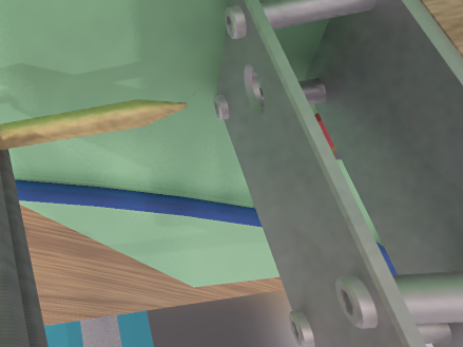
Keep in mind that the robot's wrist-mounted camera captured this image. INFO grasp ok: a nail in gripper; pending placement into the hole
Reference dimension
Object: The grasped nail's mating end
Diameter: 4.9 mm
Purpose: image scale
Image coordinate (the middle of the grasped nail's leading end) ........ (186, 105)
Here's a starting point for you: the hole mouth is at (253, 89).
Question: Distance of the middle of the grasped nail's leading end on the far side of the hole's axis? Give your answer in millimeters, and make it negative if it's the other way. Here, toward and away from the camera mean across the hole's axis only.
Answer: -0.4
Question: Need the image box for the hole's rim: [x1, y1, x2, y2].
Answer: [246, 70, 261, 109]
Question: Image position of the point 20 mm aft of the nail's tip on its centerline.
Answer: (69, 125)
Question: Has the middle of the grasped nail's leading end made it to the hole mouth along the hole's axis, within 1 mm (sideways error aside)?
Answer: No
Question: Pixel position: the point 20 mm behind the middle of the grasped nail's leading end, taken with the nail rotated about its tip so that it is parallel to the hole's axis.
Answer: (69, 125)
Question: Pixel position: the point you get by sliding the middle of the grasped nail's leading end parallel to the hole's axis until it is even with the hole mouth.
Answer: (255, 93)
